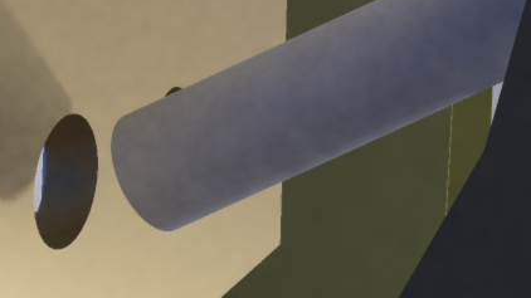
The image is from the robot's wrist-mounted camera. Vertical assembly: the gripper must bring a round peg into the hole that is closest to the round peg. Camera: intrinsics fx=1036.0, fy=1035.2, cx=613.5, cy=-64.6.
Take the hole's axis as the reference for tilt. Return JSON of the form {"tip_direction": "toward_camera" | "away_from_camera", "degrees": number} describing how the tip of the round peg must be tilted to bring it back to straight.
{"tip_direction": "toward_camera", "degrees": 10}

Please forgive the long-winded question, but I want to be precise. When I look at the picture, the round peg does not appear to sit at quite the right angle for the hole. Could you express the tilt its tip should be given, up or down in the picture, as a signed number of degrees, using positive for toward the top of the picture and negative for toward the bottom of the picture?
+24°

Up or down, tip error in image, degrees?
Down 24°

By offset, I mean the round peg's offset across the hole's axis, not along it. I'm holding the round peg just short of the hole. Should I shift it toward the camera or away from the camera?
I should shift it toward the camera.

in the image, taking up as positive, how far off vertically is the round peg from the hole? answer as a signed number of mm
+0.7 mm

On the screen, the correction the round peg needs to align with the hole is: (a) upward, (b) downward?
(b) downward
